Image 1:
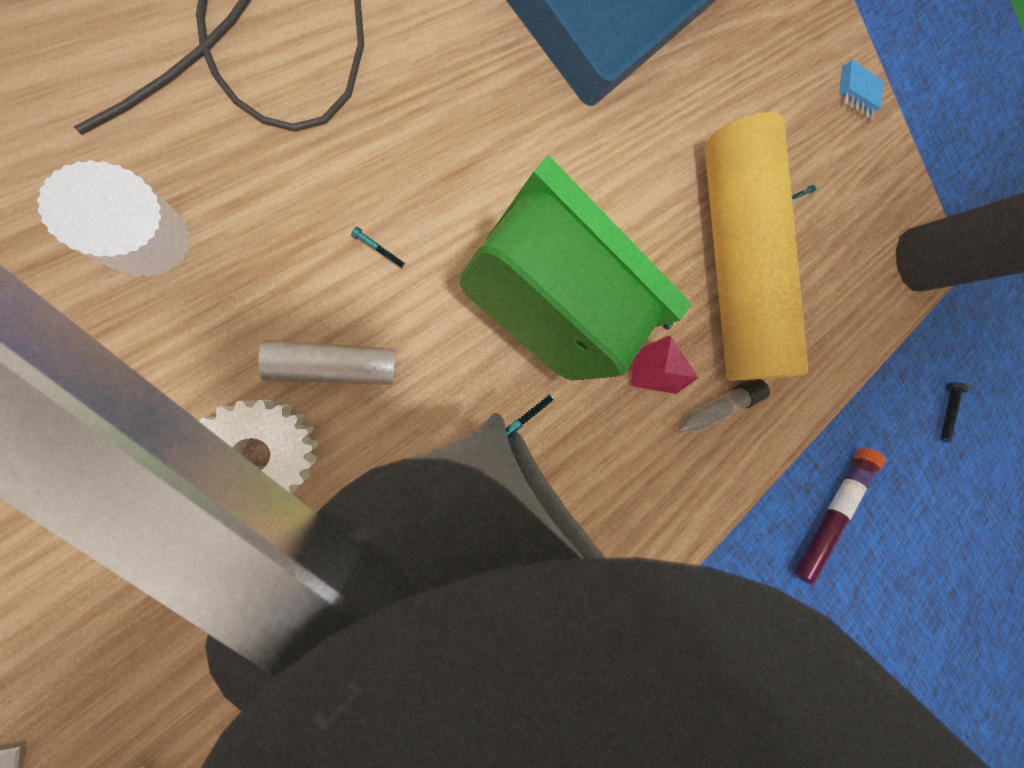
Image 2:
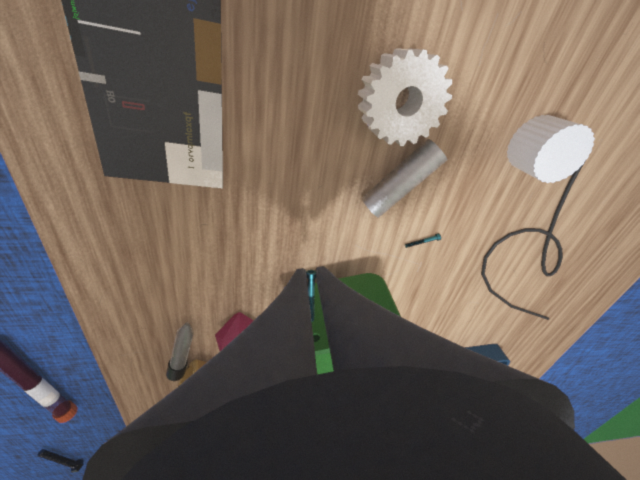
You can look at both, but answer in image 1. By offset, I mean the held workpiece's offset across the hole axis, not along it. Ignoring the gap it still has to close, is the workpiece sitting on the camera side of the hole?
Yes

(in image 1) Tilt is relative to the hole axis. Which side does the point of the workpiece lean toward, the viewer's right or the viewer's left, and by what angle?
The viewer's right, 16°

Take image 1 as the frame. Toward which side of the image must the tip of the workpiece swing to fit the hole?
Left

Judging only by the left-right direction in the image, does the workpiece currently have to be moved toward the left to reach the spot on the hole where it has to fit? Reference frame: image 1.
Yes

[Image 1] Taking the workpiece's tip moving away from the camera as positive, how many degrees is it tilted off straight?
-12°

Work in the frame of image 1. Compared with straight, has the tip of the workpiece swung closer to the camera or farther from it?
closer

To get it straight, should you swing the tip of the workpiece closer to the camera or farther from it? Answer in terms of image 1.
farther
